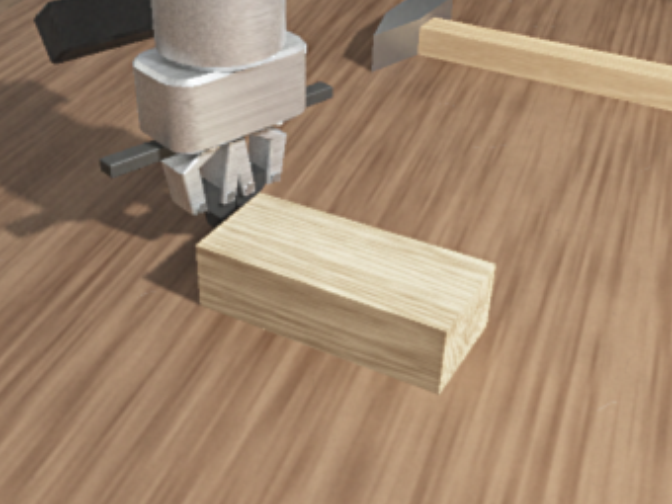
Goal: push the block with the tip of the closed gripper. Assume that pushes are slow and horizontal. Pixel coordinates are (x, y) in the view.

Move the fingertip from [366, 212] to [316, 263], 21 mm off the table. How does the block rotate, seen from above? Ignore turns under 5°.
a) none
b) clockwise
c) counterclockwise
c
